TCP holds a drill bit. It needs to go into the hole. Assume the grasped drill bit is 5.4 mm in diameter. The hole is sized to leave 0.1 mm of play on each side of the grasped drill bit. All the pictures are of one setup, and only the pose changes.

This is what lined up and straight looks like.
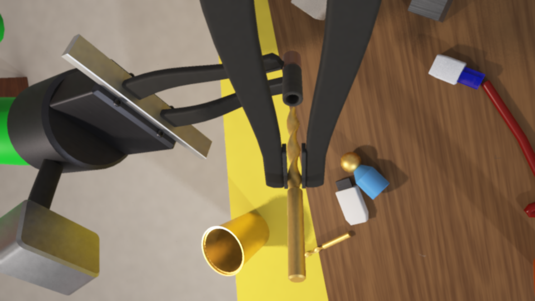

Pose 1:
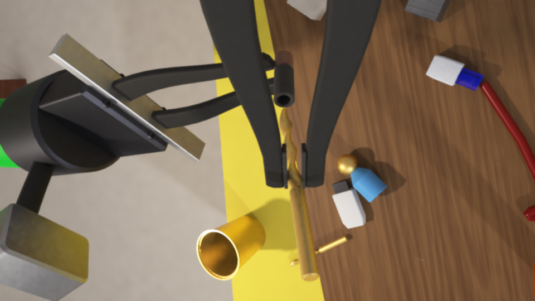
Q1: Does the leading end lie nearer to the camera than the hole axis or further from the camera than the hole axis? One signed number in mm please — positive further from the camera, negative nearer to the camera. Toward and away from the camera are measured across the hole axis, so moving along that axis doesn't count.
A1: 3.9

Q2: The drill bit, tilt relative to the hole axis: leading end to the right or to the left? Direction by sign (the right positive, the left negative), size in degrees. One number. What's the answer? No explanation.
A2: -6
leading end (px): (284, 112)

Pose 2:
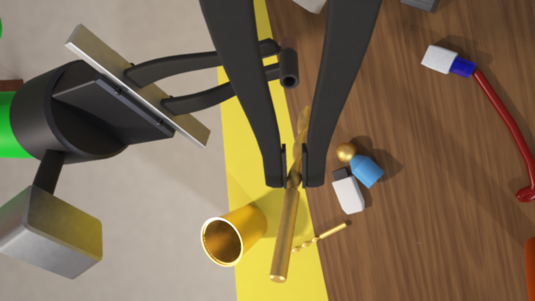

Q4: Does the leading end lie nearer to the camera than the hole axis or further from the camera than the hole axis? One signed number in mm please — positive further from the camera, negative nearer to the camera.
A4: -0.5

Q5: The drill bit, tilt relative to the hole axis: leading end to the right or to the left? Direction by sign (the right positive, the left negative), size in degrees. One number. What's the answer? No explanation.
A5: 10

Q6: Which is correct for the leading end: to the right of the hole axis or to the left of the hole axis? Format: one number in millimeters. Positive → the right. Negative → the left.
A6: 6.5
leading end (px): (306, 110)
